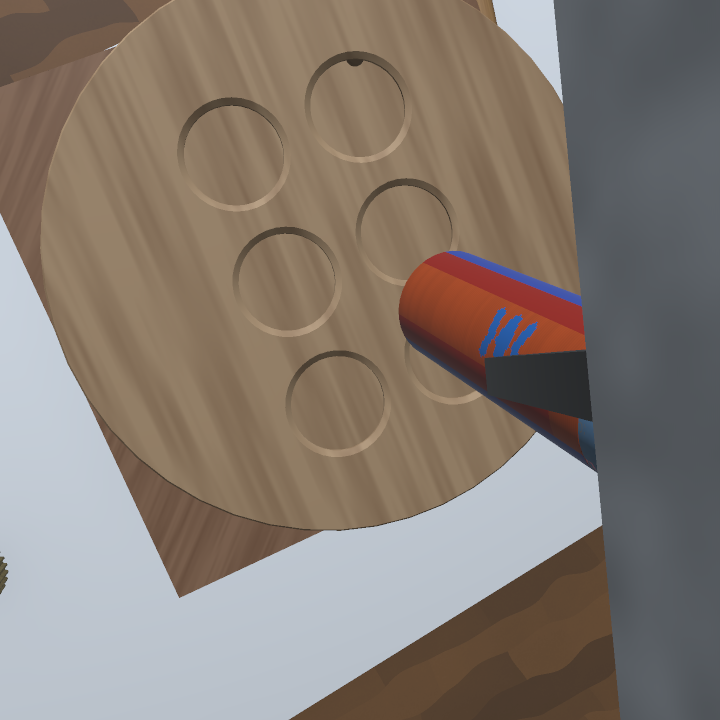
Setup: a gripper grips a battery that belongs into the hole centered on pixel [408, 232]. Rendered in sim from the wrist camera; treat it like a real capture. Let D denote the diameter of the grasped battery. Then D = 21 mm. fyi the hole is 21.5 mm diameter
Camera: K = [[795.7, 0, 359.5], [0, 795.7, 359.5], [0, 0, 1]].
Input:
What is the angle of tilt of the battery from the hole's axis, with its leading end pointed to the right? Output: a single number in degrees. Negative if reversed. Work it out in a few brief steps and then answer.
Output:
Leading end at (447, 304)
20 mm back along its center line: (503, 333)
If it were straight, that would be at (483, 304)
The difference has a component of 21.5 px to the right
At about 5.66 px/mm, that's 21.5 / 5.66 = 3.8 mm
Its tail end leans asin(3.8 / 20) = 11° that way, so its leading end points to the left
Answer: -11
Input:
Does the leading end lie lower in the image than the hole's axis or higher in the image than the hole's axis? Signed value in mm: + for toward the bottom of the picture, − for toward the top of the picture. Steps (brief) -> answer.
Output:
Leading end at (447, 304), hole at (408, 232)
Gap along the axis ≈ 29.5 mm
Pushed straight in, it lands at (408, 305)
Its miss has a component of 72.6 px toward the bottom of the picture
Scale that way ≈ 4.44 px/mm
Offset = 72.6 / 4.44 = 16.4 mm
Answer: 16.4
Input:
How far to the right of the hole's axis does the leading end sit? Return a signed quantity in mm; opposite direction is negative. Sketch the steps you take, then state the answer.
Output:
Leading end at (447, 304), hole at (408, 232)
Gap along the axis ≈ 29.5 mm
Pushed straight in, it lands at (408, 305)
Its miss has a component of 0.9 px to the right
Scale that way ≈ 4.28 px/mm
Offset = 0.9 / 4.28 = 0.2 mm
Answer: 0.2
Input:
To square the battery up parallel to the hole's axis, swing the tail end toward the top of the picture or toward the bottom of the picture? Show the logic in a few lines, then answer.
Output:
Leading end at (447, 304)
20 mm back along its center line: (503, 333)
If it were straight, that would be at (483, 304)
The difference has a component of 29.3 px toward the bottom of the picture
At about 5.97 px/mm, that's 29.3 / 5.97 = 4.9 mm
Its tail end leans asin(4.9 / 20) = 14° that way, so its leading end points toward the top of the picture
Answer: Up
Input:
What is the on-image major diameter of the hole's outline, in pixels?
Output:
96 px
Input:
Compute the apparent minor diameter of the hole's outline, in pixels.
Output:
91 px
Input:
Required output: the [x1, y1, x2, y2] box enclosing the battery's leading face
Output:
[397, 250, 495, 357]
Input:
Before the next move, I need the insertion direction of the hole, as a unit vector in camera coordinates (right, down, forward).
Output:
[-0.19, -0.07, 0.98]
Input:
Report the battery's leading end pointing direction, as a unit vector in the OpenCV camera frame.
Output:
[-0.37, -0.30, 0.88]
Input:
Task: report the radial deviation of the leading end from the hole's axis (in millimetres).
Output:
16.4 mm
